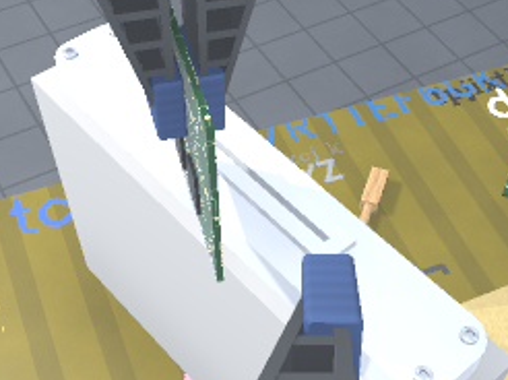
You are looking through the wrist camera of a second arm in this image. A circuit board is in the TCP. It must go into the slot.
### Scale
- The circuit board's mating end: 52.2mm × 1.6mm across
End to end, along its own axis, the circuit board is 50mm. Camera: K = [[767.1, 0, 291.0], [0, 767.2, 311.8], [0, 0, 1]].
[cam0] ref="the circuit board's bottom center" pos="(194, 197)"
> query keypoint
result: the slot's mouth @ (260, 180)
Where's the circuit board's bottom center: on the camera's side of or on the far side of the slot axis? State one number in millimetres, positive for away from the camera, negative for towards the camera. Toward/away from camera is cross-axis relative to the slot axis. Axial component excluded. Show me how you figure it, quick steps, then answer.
Bottom at (194, 197), slot at (260, 180)
Gap along the axis ≈ 9.8 mm
Pushed straight in, it lands at (196, 222)
Its miss has a component of 40.4 px towards the camera
Scale that way ≈ 2.9 px/mm
Offset = 40.4 / 2.9 = 13.9 mm
=> -13.9
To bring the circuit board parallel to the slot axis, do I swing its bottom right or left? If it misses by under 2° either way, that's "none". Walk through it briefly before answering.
Bottom at (194, 197)
30 mm back along its center line: (184, 107)
If it were straight, that would be at (185, 105)
The difference has a component of 1.1 px left
At about 4.68 px/mm, that's 1.1 / 4.68 = 0.2 mm
Its back end leans asin(0.2 / 30) = 0° that way
=> none
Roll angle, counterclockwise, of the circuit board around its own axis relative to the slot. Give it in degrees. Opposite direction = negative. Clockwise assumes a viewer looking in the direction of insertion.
-25
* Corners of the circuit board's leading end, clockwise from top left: (168, 126), (174, 124), (223, 279), (216, 280)
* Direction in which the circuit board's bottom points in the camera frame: [-0.04, 0.52, 0.85]
